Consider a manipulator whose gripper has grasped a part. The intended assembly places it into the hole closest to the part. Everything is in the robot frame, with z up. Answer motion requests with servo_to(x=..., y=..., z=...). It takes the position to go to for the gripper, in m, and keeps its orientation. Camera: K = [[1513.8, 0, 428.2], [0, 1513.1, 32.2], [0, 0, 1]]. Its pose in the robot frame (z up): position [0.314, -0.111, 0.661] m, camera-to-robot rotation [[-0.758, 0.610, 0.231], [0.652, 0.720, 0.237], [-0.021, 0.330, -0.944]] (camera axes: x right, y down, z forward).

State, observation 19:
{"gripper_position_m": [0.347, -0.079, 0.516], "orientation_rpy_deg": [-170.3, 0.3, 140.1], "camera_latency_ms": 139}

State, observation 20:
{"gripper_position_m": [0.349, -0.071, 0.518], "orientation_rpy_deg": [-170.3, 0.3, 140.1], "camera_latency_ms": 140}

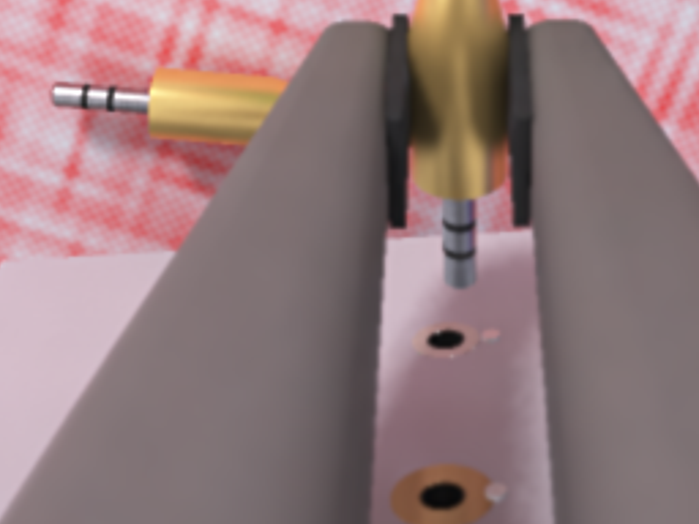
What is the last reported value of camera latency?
140 ms
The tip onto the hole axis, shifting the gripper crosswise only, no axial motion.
servo_to(x=0.351, y=-0.072, z=0.516)
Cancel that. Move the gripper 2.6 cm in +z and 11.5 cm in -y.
servo_to(x=0.349, y=-0.186, z=0.544)
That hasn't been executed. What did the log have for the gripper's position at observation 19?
[0.347, -0.079, 0.516]
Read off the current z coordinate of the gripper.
0.518
